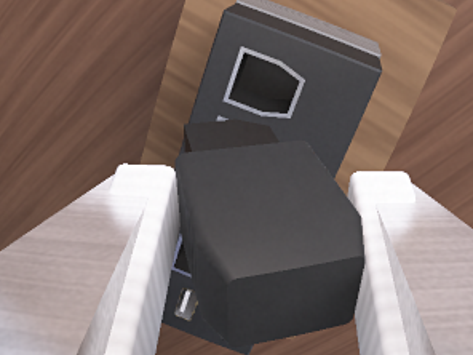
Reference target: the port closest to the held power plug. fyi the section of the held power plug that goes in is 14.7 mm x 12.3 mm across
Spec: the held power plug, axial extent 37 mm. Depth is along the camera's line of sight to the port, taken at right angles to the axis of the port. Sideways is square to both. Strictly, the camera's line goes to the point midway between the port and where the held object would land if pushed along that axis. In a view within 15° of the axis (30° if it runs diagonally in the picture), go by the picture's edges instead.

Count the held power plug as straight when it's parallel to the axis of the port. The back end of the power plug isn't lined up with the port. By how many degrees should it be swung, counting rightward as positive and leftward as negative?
-25°
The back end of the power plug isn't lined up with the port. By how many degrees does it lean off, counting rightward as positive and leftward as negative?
+25°
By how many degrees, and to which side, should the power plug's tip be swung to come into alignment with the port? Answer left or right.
25 degrees, right
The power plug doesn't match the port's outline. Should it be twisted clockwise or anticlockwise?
clockwise
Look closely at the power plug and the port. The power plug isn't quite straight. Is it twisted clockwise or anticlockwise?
anticlockwise
